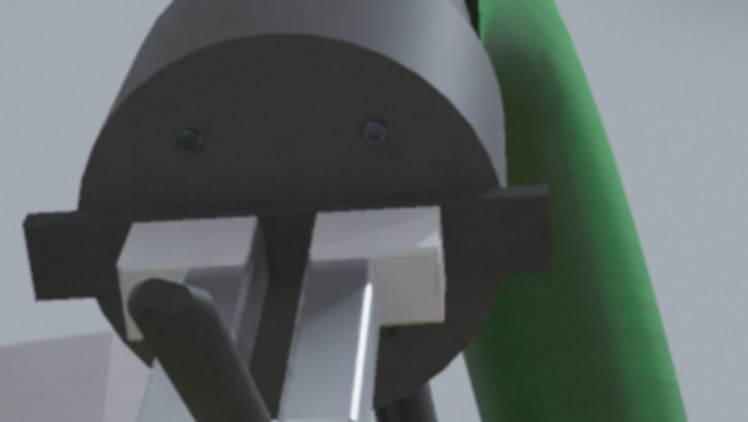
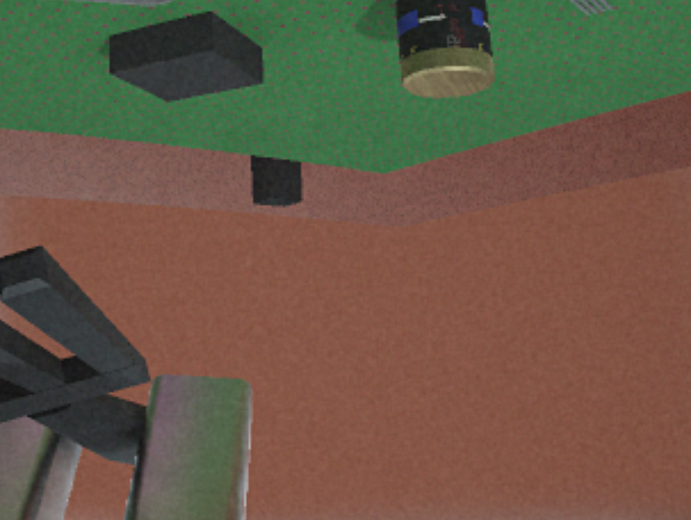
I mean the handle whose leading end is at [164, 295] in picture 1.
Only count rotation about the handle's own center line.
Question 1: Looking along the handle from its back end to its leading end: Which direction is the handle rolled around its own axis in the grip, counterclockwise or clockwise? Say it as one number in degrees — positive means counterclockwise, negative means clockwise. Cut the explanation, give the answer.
19
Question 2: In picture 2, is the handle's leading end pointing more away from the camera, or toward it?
Away
